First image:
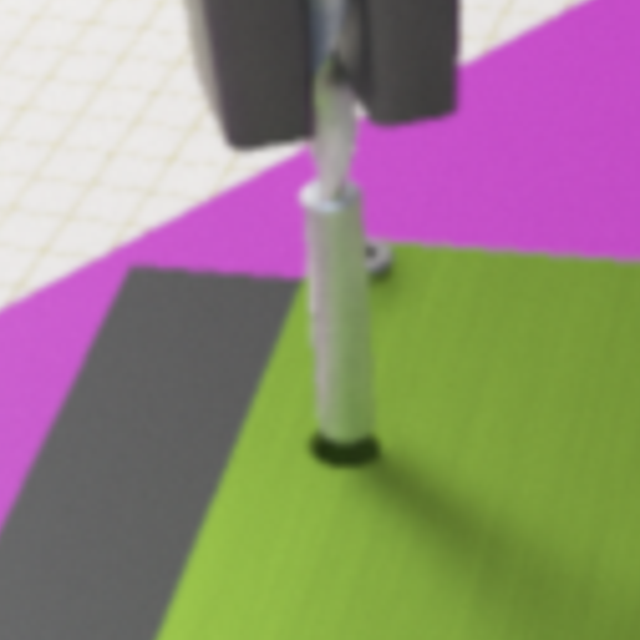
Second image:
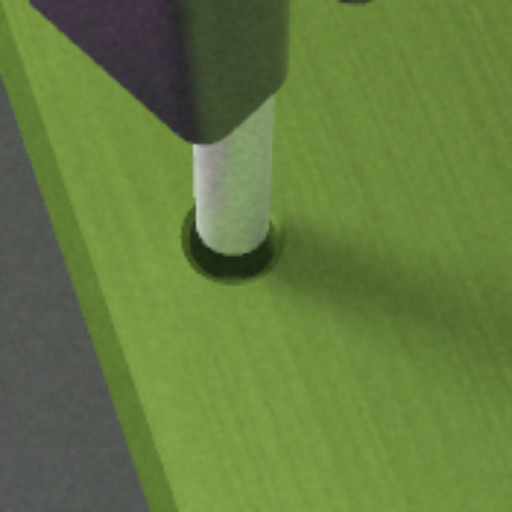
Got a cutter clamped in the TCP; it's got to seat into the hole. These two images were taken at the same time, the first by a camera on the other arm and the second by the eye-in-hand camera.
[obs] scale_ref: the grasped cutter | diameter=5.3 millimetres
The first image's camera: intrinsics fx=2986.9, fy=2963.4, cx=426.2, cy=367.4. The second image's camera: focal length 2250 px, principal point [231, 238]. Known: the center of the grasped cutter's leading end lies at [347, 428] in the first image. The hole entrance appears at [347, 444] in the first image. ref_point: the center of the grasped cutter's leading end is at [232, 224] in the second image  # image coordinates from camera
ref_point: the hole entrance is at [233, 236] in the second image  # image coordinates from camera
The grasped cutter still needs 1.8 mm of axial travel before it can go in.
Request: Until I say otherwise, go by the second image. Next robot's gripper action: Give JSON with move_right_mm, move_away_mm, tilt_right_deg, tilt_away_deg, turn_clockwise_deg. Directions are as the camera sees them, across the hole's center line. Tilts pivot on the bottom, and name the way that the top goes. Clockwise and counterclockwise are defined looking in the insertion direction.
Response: {"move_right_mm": 0.0, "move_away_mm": -0.2, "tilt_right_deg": 0, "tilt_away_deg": 0, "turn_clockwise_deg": 0}
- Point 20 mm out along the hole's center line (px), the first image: [336, 268]
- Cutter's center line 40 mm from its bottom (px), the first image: [323, 58]
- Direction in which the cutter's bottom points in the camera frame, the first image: [0.04, 0.81, 0.59]
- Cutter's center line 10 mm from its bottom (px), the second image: [233, 163]
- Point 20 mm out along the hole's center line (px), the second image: [232, 109]
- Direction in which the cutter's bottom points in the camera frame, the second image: [0.00, 0.41, 0.91]
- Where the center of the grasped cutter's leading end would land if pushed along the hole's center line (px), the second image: [232, 234]
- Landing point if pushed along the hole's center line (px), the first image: [348, 442]
